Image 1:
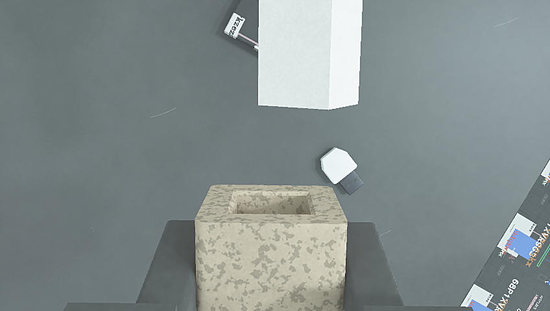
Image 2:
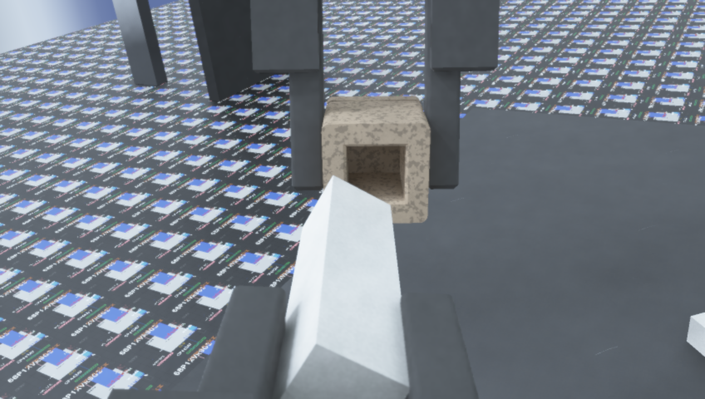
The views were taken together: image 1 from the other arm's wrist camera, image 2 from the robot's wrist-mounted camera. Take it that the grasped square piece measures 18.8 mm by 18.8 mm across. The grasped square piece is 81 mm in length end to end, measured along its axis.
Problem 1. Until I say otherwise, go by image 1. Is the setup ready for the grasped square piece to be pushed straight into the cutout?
No. Roll the grasped square piece 30° counterclockwise, as seen from its back end. Move the grasped square piece 9.2 mm left and 4.1 mm towards the camera. Then guide it straight in.
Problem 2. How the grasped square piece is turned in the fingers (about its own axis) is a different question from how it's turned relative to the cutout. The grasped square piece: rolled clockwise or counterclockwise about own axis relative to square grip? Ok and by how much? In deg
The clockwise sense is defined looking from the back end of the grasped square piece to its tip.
27° clockwise
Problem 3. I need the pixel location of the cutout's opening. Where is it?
(271, 201)
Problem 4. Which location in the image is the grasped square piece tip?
(309, 104)
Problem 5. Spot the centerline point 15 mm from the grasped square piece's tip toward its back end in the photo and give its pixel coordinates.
(310, 43)
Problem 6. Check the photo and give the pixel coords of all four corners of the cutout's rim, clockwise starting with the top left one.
(236, 191), (306, 192), (311, 213), (230, 212)
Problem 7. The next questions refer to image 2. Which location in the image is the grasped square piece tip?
(346, 216)
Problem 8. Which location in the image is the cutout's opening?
(375, 175)
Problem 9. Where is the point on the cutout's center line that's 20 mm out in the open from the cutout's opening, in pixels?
(377, 198)
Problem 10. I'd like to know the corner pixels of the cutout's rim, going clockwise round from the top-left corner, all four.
(345, 147), (405, 146), (404, 201), (346, 202)
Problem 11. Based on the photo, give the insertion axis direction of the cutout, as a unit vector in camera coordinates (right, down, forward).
[0.01, -0.38, 0.92]
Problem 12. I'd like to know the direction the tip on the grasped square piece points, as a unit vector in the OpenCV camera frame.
[0.01, -0.38, 0.92]
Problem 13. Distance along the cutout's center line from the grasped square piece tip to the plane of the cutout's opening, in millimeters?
24.5 mm
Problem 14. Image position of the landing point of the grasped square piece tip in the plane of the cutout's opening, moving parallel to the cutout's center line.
(347, 186)
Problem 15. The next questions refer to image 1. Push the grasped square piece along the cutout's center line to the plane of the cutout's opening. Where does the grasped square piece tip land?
(307, 198)
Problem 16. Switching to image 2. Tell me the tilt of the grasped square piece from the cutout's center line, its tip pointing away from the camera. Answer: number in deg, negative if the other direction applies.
0
